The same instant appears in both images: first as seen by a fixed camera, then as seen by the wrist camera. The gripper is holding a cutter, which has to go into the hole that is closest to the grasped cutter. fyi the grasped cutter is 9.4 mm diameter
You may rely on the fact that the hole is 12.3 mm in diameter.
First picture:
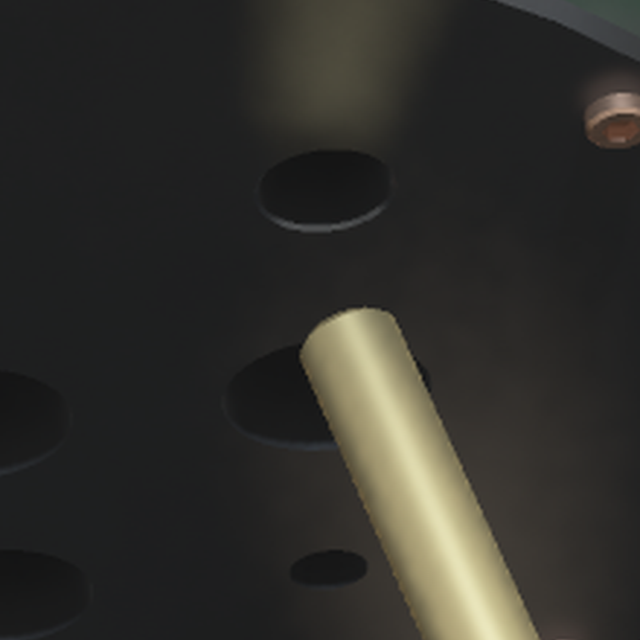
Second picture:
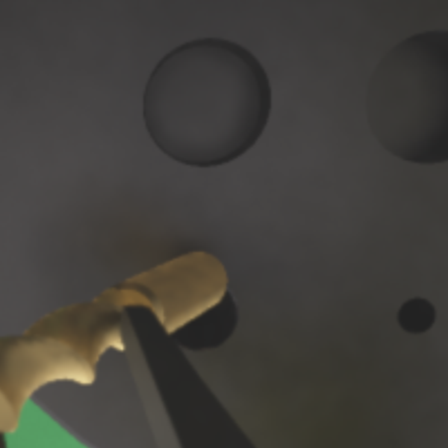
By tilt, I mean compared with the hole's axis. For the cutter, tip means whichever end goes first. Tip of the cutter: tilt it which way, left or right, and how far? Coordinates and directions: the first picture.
15.1° to the right

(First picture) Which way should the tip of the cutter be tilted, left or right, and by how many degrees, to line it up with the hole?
Right, 15.1 degrees

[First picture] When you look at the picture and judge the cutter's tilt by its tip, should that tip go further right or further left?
The tip should go further right.

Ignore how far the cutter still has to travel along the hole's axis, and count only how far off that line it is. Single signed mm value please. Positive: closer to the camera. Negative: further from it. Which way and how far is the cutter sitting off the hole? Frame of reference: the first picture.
-8
